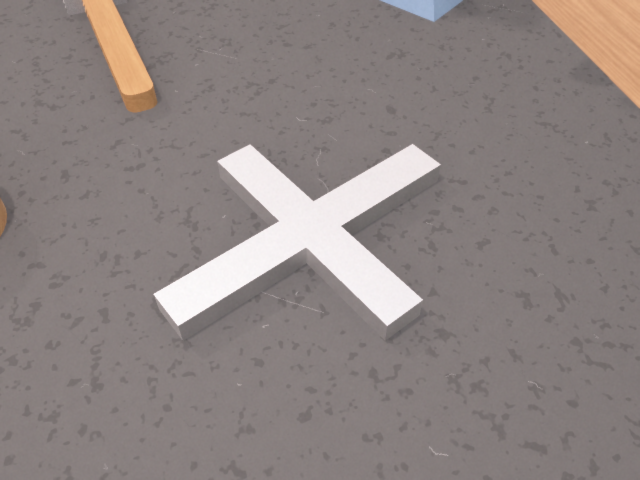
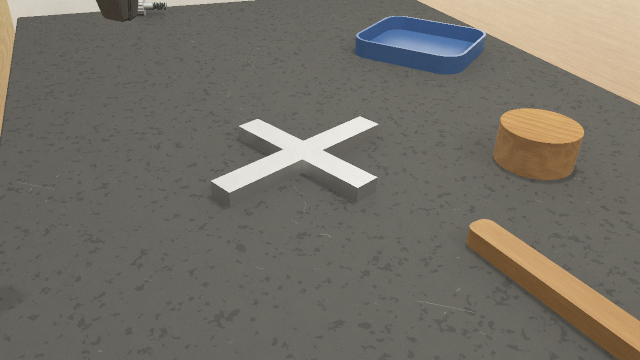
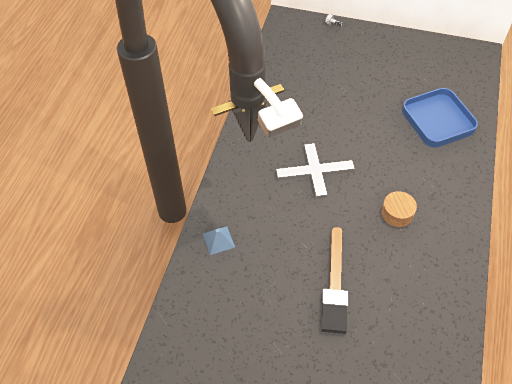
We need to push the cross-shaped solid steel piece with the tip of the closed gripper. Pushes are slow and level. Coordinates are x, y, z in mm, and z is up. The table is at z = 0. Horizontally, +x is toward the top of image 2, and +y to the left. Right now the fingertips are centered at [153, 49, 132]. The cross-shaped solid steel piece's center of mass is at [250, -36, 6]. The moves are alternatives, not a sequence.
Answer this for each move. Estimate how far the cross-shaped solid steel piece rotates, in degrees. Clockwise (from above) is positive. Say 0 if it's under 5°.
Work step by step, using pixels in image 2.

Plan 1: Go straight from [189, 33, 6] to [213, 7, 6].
Center of mass: [302, 156]
Path: [192, 201] to [237, 182]
Looking along the push, its line passes 1 mm left of the center of mass.
That leaves almost no lever to turn it.
Answer: 0

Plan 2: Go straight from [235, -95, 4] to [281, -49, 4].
Center of mass: [302, 156]
Path: [384, 171] to [319, 140]
Looking along the push, its line passes 30 mm right of the center of mass.
Pushing on the right turns it counterclockwise.
Answer: -21

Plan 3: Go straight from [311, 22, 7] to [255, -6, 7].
Center of mass: [302, 156]
Path: [233, 117] to [262, 150]
Looking along the push, its line passes 25 mm right of the center of mass.
Pushing on the right turns it counterclockwise.
Answer: -20

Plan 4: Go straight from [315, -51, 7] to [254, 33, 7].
Center of mass: [302, 156]
Path: [322, 118] to [209, 150]
Looking along the push, its line passes 44 mm right of the center of mass.
Pushing on the right turns it counterclockwise.
Answer: -40

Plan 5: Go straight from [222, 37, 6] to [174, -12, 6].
Center of mass: [302, 156]
Path: [196, 174] to [260, 215]
Looking along the push, its line passes 72 mm right of the center of mass.
Pushing on the right turns it counterclockwise.
Answer: -31
